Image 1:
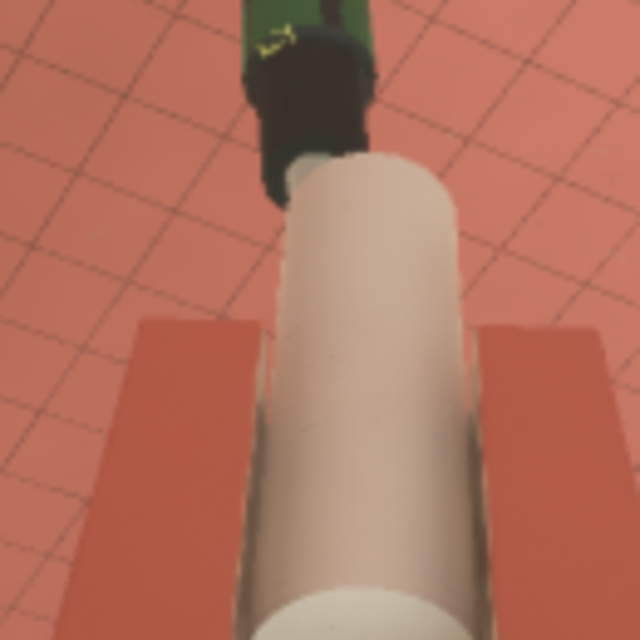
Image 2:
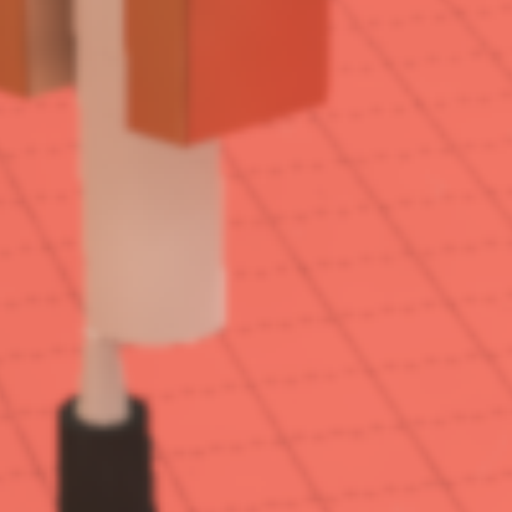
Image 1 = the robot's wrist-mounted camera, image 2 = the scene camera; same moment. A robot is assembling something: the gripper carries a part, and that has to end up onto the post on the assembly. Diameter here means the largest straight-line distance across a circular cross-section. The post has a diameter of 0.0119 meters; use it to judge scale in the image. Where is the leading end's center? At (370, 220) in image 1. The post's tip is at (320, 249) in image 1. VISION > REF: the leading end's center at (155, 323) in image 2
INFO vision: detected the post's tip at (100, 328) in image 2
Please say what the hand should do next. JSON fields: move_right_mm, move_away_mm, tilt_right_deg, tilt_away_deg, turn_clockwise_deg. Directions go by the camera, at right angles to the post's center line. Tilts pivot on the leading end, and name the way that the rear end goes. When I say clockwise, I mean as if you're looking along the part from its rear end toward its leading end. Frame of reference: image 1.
{"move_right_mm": -4.9, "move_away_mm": 3.8, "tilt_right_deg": 4, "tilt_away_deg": 4, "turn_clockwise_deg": 0}
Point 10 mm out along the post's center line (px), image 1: (324, 326)
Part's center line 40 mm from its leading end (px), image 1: (364, 567)
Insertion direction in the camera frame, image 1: [-0.05, -0.53, 0.84]
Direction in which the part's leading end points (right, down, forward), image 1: [0.02, -0.47, 0.88]
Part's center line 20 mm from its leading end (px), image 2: (150, 152)
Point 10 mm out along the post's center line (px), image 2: (97, 247)
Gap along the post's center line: 0.9 mm
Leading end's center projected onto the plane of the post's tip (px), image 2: (155, 330)
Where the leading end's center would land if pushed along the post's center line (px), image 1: (370, 214)

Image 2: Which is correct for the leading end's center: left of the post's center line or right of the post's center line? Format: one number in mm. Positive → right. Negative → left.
6.1

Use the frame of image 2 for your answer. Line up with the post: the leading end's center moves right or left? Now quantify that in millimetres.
Left, 6.1 mm
